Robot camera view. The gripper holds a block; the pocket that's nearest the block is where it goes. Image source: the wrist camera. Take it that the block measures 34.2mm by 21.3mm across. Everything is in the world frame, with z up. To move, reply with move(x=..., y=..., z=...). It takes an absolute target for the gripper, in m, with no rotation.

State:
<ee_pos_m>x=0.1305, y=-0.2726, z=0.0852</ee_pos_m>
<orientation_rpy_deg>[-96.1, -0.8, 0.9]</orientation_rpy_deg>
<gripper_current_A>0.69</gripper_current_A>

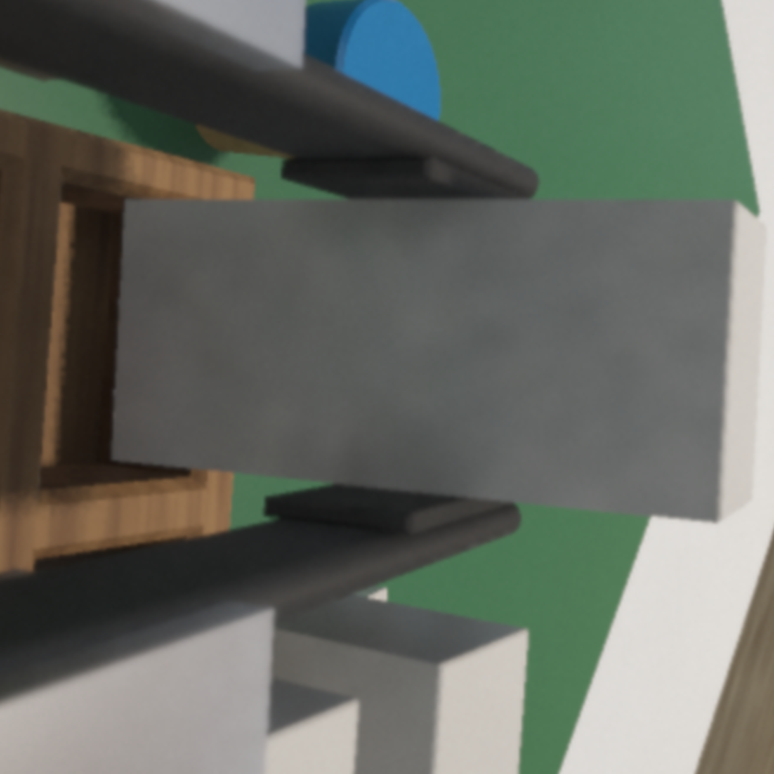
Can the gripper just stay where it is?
move(x=0.1305, y=-0.2726, z=0.0852)
